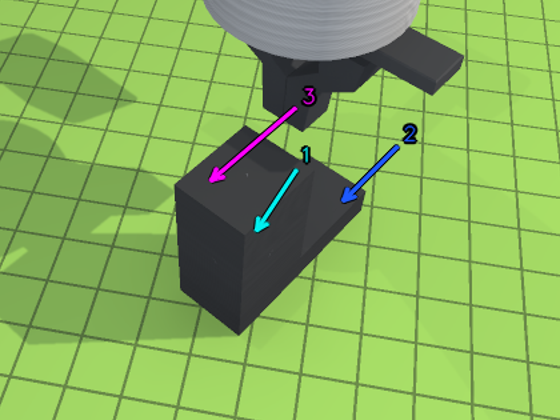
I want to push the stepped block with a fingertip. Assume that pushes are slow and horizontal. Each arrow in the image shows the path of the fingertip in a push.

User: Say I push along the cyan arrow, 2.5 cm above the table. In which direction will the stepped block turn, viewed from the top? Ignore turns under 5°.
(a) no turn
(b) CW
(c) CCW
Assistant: a
